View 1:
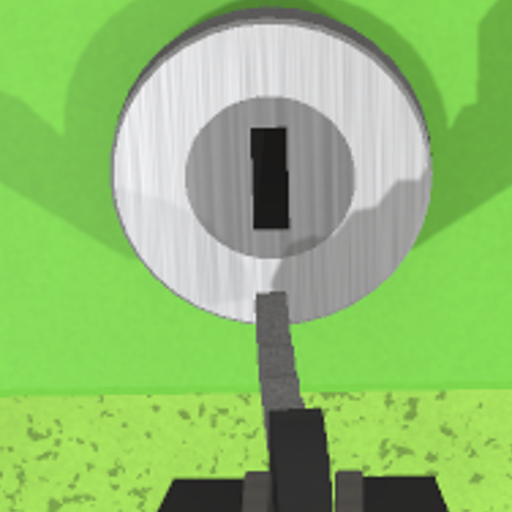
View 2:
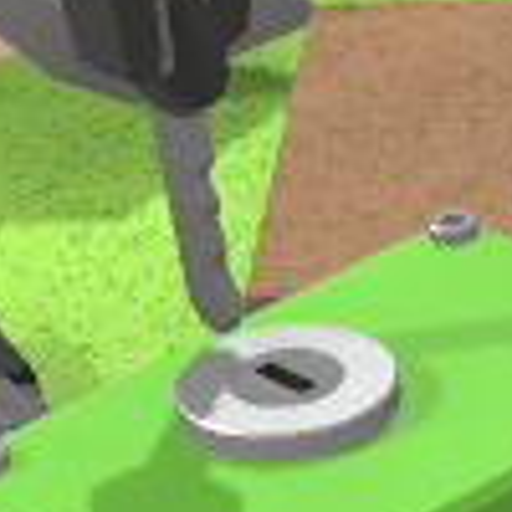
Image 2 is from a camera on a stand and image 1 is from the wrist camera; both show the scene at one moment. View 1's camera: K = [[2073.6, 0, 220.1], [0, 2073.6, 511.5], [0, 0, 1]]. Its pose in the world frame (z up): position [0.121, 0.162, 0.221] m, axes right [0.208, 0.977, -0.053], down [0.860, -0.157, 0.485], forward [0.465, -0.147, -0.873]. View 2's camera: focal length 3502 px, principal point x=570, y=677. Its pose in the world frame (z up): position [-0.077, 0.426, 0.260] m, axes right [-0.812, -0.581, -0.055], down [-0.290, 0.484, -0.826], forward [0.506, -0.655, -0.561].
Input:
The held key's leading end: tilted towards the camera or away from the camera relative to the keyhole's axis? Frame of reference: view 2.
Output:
Away

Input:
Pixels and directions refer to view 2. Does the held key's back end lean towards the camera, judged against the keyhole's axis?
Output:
Yes

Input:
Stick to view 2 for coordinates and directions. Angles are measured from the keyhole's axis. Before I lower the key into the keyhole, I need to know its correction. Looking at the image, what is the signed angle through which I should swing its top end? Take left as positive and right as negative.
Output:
-4°

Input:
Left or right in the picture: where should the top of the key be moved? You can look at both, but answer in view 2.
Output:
Right

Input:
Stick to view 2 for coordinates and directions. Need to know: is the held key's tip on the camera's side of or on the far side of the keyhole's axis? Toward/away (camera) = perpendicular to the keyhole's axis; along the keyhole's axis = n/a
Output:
Far side

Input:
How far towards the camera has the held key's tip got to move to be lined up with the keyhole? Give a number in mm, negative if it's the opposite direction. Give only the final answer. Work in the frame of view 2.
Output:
9.6
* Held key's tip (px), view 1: x=270, y=317
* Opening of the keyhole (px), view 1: x=270, y=179
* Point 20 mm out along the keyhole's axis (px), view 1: x=261, y=267
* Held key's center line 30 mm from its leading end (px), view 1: x=291, y=472
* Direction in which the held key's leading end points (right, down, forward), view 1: [-0.03, -0.47, 0.88]
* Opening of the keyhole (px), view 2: x=285, y=377
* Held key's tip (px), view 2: x=223, y=328
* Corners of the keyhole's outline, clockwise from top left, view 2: x=251, y=370, x=270, y=361, x=320, y=384, x=301, y=394
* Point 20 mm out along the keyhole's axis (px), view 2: x=269, y=232
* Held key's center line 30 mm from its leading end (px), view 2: x=180, y=117
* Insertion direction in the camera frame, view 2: [0.06, 0.83, 0.56]
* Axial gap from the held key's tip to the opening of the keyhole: 2.7 mm
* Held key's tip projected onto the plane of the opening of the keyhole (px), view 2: x=225, y=347
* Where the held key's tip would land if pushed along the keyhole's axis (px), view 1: x=271, y=305
